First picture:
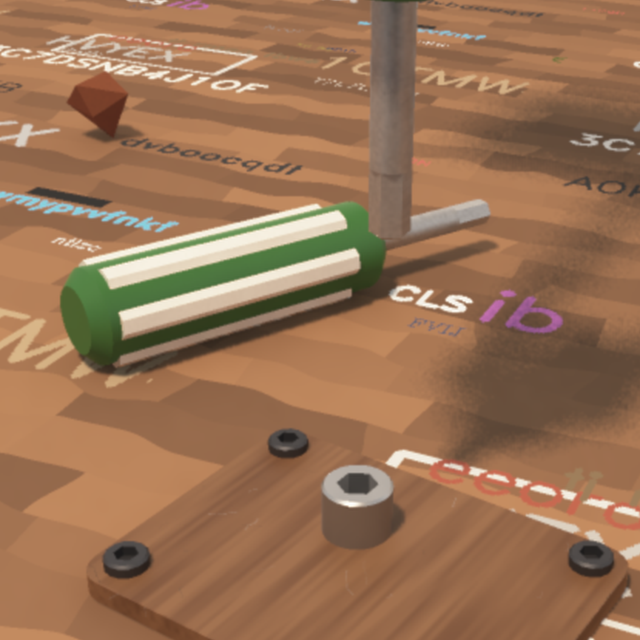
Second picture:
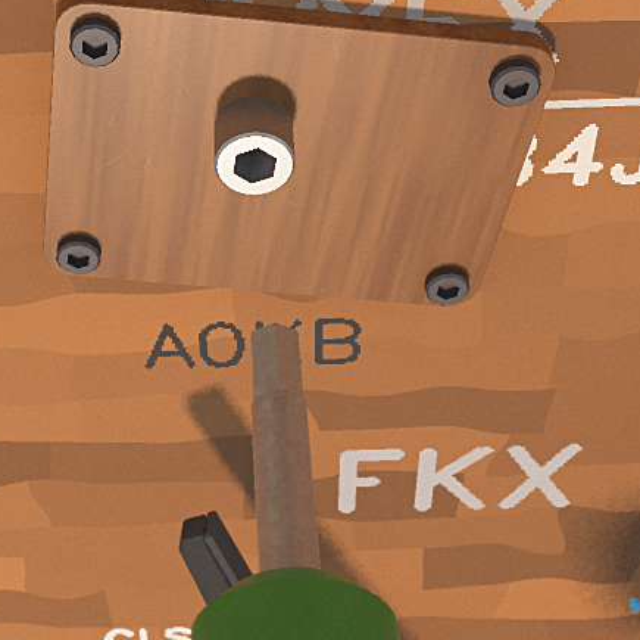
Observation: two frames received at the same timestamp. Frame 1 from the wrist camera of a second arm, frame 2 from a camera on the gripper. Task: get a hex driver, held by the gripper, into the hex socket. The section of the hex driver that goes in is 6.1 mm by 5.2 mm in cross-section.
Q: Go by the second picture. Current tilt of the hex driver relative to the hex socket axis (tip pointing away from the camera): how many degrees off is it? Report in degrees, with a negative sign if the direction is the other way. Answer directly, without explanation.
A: -2
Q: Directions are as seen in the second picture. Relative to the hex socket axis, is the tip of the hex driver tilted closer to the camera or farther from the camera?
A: Closer
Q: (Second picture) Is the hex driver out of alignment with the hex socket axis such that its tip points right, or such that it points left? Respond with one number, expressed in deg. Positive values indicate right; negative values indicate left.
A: -1
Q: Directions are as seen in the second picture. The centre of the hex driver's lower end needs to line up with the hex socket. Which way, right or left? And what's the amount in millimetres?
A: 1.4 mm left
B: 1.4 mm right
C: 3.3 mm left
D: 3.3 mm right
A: A
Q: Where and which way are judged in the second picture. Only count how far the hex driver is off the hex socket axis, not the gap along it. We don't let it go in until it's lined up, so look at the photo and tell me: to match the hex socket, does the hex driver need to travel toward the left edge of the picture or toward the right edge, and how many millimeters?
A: Toward the left edge, 1.4 mm
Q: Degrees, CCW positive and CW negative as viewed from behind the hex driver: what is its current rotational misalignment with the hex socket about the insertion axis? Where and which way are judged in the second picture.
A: 7°
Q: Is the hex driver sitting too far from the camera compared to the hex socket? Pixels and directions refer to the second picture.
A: No
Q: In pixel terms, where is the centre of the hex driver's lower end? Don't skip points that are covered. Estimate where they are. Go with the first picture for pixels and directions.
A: (389, 232)
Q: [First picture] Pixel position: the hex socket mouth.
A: (357, 483)
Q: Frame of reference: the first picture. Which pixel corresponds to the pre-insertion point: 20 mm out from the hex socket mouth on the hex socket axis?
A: (358, 367)
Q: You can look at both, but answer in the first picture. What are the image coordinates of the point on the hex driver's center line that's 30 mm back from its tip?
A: (394, 22)
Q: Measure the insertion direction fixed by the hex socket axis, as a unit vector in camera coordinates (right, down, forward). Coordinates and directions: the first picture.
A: [-0.03, 0.89, 0.45]
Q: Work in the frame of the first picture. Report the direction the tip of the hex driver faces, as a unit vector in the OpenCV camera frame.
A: [-0.03, 0.88, 0.48]
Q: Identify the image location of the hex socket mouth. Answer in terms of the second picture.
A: (254, 165)
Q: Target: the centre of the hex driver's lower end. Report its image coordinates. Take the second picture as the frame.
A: (274, 337)
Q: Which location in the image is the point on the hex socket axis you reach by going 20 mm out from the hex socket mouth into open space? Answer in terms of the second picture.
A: (258, 268)
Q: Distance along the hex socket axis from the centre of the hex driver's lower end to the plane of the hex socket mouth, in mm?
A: 38.7 mm
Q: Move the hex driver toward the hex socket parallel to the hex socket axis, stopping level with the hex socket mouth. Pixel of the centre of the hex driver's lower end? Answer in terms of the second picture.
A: (263, 123)
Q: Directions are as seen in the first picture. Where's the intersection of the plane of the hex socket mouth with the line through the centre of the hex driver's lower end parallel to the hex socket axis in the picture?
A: (384, 462)
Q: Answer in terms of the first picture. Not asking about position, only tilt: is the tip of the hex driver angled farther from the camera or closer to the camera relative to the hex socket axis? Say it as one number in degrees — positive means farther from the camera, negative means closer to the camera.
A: 2
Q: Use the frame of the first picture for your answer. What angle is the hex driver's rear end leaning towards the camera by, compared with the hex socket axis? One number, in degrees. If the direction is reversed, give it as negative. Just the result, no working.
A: 2
